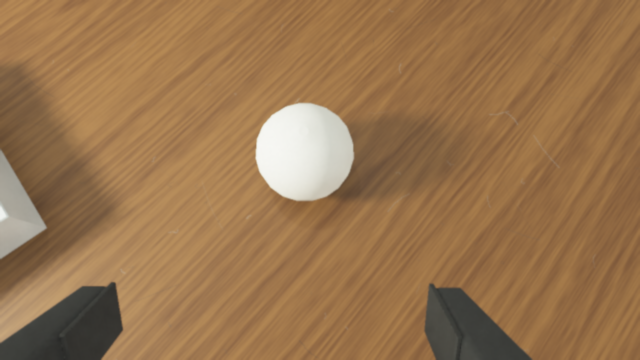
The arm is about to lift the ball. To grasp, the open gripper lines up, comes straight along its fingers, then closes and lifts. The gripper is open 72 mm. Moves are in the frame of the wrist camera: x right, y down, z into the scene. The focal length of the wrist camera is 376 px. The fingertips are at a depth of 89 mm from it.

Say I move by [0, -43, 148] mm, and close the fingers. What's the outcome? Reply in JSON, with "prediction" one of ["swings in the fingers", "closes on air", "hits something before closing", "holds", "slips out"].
{"prediction": "slips out"}
